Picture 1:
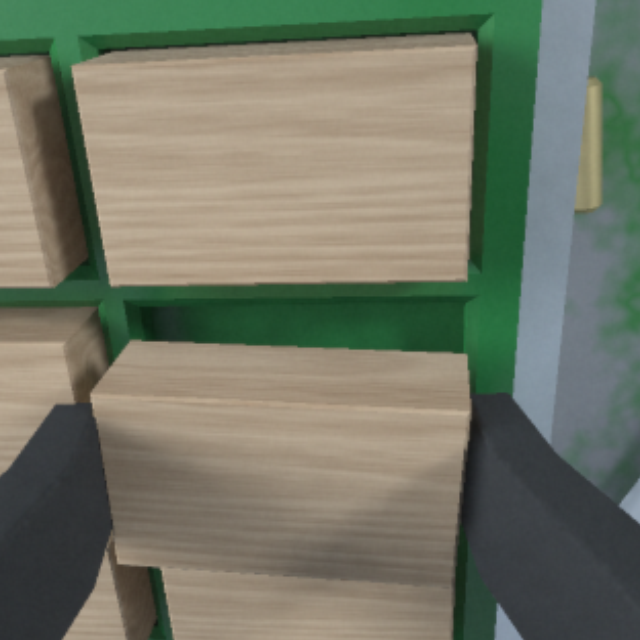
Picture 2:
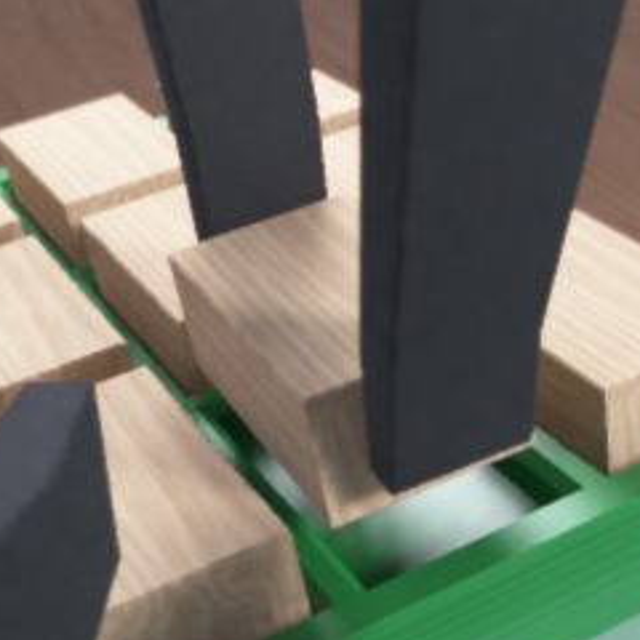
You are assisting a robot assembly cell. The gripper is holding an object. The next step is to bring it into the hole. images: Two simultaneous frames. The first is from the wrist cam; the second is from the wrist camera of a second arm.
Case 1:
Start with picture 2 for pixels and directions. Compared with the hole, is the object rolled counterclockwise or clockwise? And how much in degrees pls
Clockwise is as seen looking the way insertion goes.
3° clockwise

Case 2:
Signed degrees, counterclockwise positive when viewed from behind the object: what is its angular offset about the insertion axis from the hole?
-3

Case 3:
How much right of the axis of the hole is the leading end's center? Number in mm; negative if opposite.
-2.1

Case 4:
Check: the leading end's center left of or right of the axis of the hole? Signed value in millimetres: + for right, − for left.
-2.1

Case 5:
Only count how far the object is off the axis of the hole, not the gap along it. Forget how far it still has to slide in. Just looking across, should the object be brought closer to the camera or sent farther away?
farther away
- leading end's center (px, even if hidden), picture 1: [297, 430]
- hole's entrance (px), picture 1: [303, 397]
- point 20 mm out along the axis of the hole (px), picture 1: [288, 452]
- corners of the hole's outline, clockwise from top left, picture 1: [135, 310], [467, 306], [460, 478], [163, 474]
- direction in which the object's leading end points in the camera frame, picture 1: [0.13, -0.52, 0.84]
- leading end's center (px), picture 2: [353, 403]
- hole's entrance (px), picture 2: [374, 444]
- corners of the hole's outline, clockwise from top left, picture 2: [209, 407], [381, 338], [565, 487], [365, 580]
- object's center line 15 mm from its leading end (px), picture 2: [335, 317]
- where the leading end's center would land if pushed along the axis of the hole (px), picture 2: [362, 449]
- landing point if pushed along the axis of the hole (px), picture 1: [303, 408]
